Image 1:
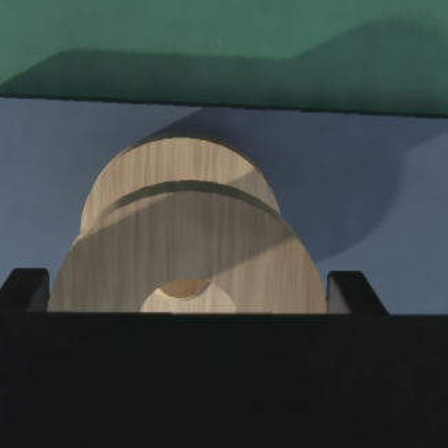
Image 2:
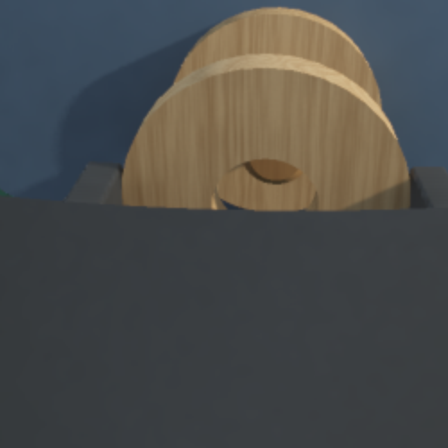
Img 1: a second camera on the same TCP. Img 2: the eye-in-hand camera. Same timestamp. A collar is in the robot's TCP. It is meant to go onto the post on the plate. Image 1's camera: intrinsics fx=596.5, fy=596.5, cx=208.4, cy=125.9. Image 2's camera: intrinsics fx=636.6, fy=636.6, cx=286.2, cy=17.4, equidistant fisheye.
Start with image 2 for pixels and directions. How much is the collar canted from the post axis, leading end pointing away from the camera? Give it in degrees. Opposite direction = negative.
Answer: -2
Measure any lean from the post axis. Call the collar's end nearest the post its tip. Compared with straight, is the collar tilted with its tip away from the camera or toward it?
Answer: It's tilted with its tip toward the camera.
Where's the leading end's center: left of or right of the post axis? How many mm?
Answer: Left, 2.1 mm
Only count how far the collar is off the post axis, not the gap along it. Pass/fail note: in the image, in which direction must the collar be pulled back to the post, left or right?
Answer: Right
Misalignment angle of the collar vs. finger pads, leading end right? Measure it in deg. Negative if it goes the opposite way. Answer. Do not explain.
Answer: 1
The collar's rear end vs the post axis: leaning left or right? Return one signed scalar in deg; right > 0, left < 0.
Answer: -1
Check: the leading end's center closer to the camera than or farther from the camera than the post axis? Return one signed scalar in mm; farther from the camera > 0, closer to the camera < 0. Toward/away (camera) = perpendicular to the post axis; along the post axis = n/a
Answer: -0.2
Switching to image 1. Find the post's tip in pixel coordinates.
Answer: (179, 274)
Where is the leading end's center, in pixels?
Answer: (188, 306)
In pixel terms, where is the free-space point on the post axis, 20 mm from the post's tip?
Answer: (177, 320)
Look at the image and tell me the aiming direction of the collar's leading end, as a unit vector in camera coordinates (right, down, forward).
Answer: [-0.04, -0.17, 0.98]
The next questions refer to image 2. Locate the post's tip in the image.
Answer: (276, 156)
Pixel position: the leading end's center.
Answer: (266, 184)
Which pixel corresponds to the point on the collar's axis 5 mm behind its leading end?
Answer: (265, 197)
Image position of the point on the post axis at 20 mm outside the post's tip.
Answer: (277, 199)
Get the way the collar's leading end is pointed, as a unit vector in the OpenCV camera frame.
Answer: [-0.01, -0.23, 0.97]
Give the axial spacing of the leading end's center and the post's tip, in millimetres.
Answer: 14.0 mm
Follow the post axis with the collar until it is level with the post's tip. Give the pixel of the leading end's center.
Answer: (266, 155)
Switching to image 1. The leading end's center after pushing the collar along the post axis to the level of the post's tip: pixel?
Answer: (188, 275)
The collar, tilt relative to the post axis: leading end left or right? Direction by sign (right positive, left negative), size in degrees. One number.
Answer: -1
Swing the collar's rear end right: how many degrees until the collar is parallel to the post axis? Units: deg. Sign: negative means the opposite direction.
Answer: -1
